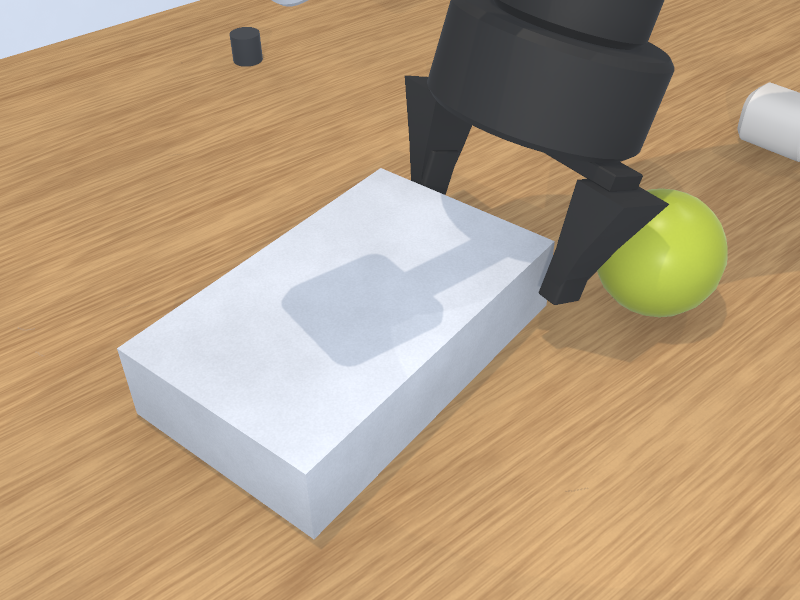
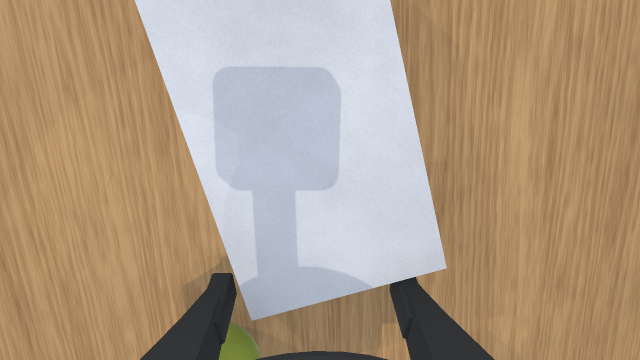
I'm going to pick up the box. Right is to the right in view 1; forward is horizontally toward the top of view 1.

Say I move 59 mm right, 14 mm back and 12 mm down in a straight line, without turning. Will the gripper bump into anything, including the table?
Yes
